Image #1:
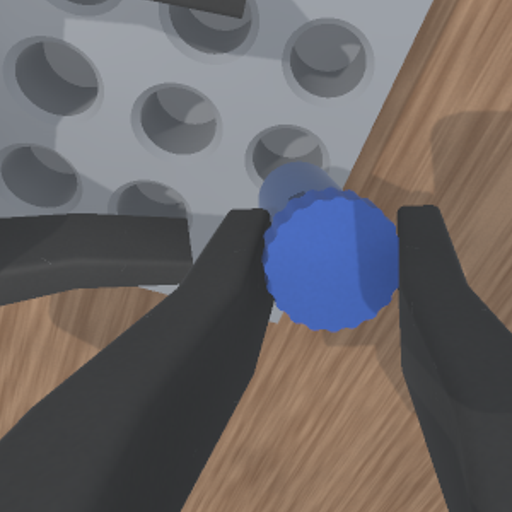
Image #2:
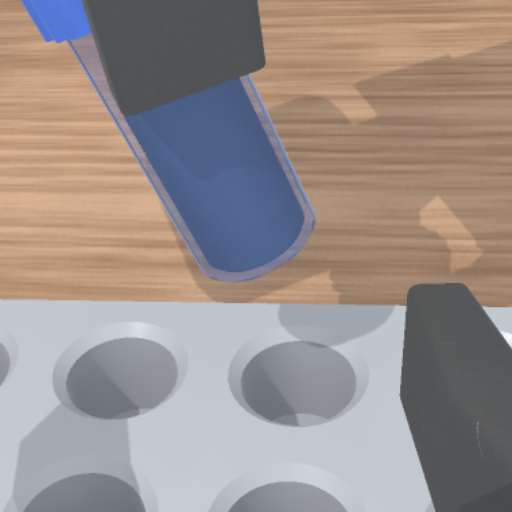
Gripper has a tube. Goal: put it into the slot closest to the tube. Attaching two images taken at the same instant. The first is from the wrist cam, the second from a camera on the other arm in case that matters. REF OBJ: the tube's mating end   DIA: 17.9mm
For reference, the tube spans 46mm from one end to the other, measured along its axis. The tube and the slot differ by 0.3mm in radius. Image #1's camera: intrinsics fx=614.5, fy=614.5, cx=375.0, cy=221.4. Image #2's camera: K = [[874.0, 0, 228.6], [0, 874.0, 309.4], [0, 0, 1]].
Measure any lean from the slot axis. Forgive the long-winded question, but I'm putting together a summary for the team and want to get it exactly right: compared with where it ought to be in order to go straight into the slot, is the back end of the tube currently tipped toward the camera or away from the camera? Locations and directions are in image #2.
Away

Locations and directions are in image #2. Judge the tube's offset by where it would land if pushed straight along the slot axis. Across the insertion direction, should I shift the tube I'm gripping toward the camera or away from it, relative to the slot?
I should shift it toward the camera.

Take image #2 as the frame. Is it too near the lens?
No

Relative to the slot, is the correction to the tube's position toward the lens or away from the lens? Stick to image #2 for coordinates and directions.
Toward the lens

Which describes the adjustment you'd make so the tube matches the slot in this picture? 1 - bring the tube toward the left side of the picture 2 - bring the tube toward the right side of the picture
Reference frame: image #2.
2

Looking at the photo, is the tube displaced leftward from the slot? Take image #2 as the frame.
Yes

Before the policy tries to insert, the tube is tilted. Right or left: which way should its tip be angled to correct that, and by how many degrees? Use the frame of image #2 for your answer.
Left, 21 degrees

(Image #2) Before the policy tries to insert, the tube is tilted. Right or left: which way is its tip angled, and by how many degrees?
Right, 21 degrees

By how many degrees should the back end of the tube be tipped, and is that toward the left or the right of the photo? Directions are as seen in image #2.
21°, toward the right.
